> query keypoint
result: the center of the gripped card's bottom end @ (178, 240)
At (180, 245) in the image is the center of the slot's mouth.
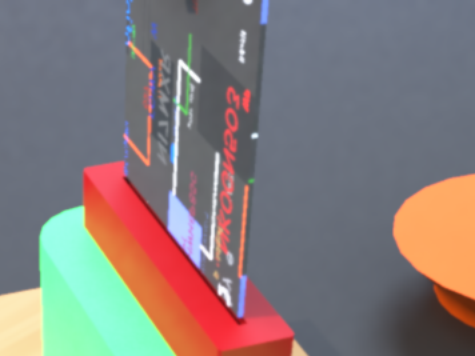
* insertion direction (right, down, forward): [0.02, 0.77, 0.64]
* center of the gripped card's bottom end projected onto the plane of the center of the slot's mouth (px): (178, 241)
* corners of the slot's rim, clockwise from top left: (123, 178), (131, 177), (246, 321), (236, 323)
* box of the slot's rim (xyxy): [123, 177, 246, 323]
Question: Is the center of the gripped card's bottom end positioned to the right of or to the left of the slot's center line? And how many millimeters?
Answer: 0 mm
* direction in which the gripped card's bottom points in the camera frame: [0.02, 0.77, 0.64]
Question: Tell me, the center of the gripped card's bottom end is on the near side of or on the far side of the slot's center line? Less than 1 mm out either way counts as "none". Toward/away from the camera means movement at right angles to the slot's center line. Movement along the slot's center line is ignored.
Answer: far side
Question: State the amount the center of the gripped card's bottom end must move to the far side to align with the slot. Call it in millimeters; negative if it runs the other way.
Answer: -1
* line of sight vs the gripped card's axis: 60°
